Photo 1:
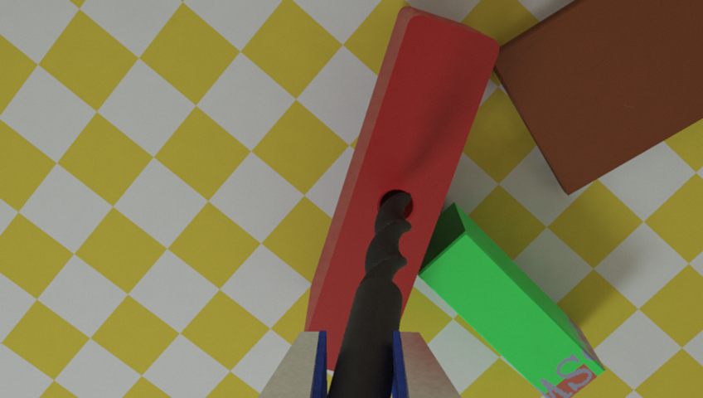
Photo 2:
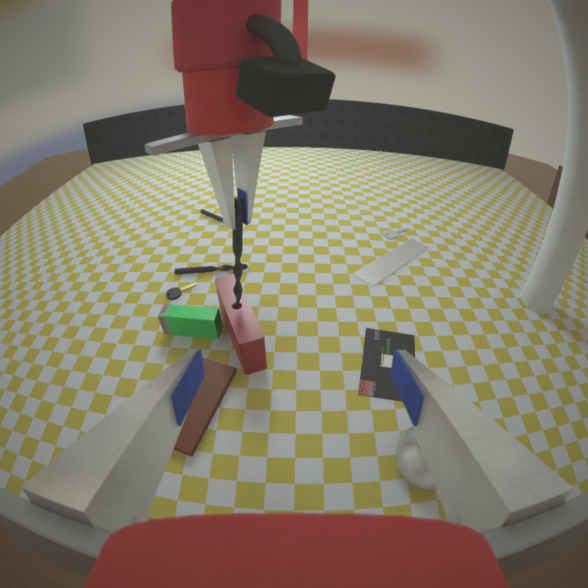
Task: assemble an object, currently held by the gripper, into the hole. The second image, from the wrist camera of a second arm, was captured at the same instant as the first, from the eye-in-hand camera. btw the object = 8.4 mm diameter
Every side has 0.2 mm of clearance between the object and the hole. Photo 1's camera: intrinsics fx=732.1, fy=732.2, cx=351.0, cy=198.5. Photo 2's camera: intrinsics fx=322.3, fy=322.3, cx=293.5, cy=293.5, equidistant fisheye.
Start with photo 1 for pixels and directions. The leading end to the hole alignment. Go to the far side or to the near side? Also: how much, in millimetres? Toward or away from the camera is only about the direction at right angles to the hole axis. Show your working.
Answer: Photo 1: leading end at [397, 204], hole at [396, 206]
Photo 2: leading end at [237, 301], hole at [236, 305]
Let g be the gap along the axis, d the offset away from photo 1's camera, and s the offset to the right in photo 1
s ≈ 0.3 mm
In photo 1 it looks -0.5 mm out along the axis: 0.31 g + 0.95 d = -0.5
In photo 2 it looks 4.0 mm out along the axis: 0.75 g + 0.53 d - 0.4 s = 4.0
Solving: g = 7.6 mm, d = -3.0 mm
So: 3.0 mm to the far side

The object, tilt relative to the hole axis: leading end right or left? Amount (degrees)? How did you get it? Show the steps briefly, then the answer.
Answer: Leading end at [397, 204]
50 mm back along its center line: [380, 287]
If it were straight, that would be at [411, 289]
The difference has a component of 29.6 px left
At about 5.55 px/mm, that's 29.6 / 5.55 = 5.3 mm
Its tail end leans asin(5.3 / 50) = 6° that way, so its leading end points right
So: 6° right

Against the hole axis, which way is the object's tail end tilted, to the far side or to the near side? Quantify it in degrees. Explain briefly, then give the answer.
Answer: Leading end at [397, 204]
50 mm back along its center line: [380, 287]
If it were straight, that would be at [411, 289]
The difference has a component of 5.4 px to the near side
At about 5.09 px/mm, that's 5.4 / 5.09 = 1.1 mm
Its tail end leans asin(1.1 / 50) = 1° that way, so its leading end points to the far side
So: 1° to the near side

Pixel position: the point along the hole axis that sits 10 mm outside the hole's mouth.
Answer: [398, 219]

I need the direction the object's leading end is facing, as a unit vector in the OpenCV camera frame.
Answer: [0.12, -0.29, 0.95]

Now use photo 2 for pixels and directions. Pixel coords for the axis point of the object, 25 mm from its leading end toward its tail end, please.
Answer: [237, 278]

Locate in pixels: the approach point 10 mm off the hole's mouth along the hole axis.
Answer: [235, 297]

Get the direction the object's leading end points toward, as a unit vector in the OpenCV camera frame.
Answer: [-0.09, 0.80, 0.59]

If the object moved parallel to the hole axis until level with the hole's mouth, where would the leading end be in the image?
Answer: [238, 307]

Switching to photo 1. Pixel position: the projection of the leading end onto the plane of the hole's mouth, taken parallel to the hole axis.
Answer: [395, 194]

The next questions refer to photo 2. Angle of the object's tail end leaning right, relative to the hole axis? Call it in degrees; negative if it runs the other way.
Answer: 6

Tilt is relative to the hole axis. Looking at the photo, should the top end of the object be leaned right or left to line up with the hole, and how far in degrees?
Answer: Left, 6°

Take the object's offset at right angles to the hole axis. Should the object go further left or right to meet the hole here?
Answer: left

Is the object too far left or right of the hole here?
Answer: right
